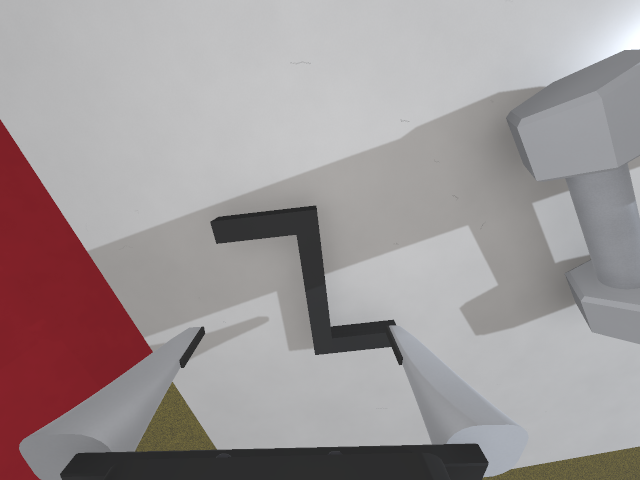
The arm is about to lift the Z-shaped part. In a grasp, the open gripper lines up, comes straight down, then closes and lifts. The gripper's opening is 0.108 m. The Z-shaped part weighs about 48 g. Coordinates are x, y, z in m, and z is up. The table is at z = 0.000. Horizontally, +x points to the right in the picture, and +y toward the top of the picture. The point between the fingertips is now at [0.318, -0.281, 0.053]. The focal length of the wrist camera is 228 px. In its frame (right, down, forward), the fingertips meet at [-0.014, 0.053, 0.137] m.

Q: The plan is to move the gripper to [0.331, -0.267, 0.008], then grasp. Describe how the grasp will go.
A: It's held firmly, and lifts cleanly.

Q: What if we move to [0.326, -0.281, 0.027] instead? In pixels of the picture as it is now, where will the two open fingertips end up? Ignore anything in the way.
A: [232, 303] and [385, 302]

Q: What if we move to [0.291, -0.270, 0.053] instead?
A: [154, 315] and [341, 314]

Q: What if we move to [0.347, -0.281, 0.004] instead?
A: [269, 285] and [403, 285]

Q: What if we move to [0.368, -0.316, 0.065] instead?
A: [289, 390] and [465, 388]

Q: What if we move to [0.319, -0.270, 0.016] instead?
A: [226, 282] and [373, 282]

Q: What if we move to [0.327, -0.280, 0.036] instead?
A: [230, 310] and [391, 309]

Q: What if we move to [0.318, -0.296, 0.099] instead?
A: [162, 435] and [413, 430]

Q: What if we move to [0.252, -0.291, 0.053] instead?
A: [97, 345] and [277, 344]
